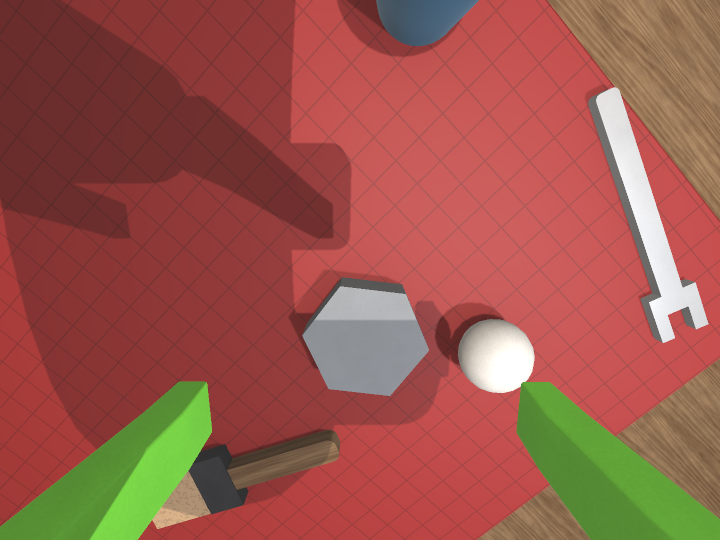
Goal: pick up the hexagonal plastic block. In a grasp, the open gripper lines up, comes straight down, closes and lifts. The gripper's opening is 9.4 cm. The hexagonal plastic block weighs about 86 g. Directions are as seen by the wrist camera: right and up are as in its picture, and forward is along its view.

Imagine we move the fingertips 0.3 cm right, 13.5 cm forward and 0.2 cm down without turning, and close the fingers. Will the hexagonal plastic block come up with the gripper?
Yes

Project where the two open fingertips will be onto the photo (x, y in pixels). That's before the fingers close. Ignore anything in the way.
[294, 336] and [437, 336]

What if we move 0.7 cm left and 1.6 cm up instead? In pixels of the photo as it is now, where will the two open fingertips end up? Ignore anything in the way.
[187, 354] and [496, 354]

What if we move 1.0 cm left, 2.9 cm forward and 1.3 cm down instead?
[214, 414] and [460, 415]

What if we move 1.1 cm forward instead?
[222, 395] and [504, 396]

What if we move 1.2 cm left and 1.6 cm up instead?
[170, 356] and [479, 356]

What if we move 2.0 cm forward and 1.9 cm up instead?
[231, 335] and [495, 335]

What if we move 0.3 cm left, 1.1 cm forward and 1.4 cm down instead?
[213, 437] and [494, 438]

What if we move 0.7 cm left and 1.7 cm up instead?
[187, 350] and [496, 350]

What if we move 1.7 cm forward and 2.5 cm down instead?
[228, 462] and [498, 463]
